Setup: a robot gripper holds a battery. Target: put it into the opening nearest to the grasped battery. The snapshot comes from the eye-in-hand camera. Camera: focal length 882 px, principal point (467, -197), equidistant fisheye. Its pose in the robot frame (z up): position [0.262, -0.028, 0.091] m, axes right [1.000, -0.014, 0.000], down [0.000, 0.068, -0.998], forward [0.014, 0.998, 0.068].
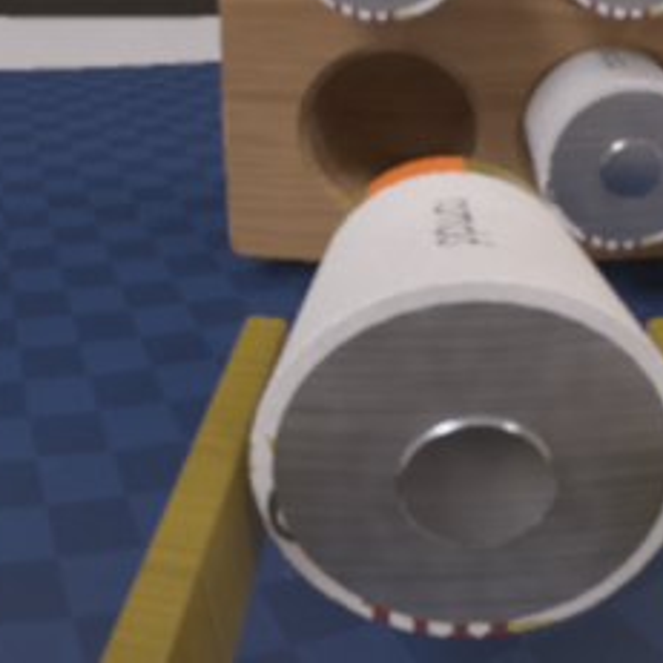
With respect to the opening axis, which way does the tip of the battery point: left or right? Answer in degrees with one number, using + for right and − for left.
-1
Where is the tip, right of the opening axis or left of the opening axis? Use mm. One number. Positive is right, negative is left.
12
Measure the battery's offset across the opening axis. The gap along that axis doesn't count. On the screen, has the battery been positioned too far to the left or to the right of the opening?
It has been positioned too far to the right.
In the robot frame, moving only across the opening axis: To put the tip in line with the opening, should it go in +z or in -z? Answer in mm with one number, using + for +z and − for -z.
2
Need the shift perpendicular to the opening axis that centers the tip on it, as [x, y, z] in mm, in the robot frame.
[-11.9, 0.0, 1.7]
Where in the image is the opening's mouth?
(391, 135)
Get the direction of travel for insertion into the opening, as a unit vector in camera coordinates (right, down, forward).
[-0.01, 0.07, 1.00]
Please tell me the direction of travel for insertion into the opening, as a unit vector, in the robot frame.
[0.00, 1.00, 0.00]
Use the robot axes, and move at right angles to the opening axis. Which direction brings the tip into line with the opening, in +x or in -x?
-x
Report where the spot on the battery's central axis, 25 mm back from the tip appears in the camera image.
(456, 328)
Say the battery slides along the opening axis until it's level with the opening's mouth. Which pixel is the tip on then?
(450, 143)
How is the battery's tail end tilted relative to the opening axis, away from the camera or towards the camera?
towards
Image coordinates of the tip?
(449, 270)
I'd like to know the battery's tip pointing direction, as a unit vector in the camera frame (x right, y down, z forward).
[-0.05, 0.25, 0.97]
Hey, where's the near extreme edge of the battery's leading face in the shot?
(462, 158)
